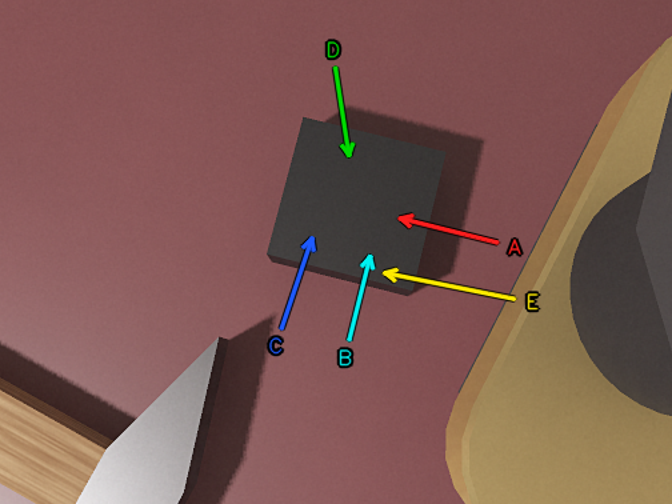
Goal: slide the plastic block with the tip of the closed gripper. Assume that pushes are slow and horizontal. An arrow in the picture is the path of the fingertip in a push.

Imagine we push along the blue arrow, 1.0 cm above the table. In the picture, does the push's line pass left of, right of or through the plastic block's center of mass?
Left of it

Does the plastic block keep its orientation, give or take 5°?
No
